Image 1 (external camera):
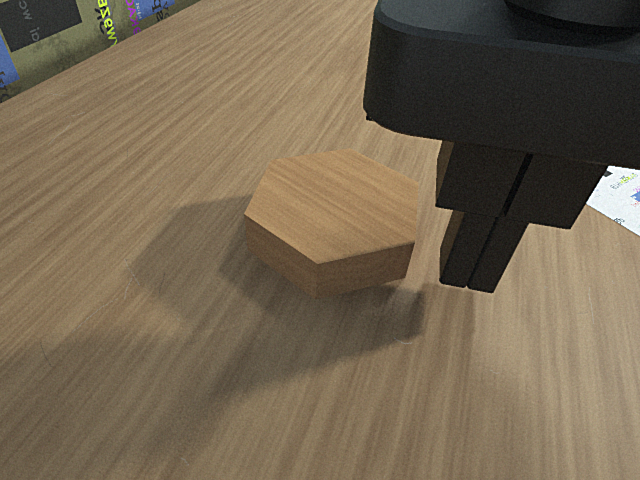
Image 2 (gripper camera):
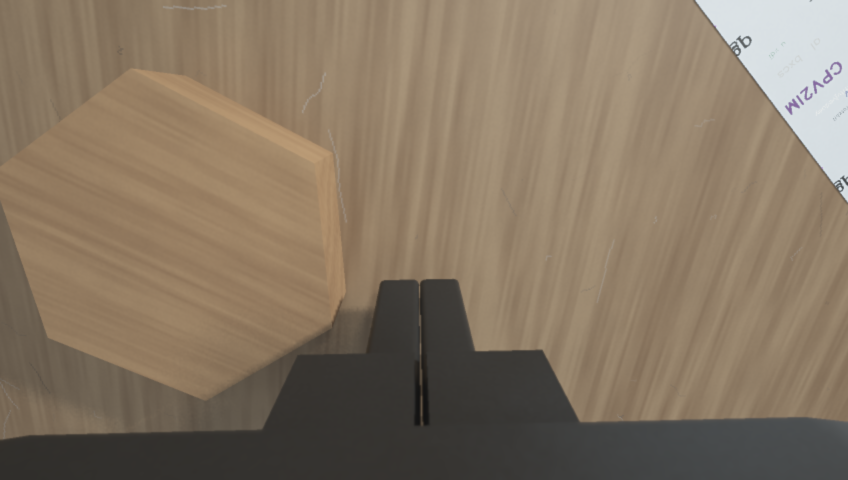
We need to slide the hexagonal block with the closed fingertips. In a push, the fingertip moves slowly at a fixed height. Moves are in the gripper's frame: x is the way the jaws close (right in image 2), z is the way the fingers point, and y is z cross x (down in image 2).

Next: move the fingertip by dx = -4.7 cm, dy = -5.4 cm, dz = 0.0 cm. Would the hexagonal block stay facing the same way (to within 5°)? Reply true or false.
false
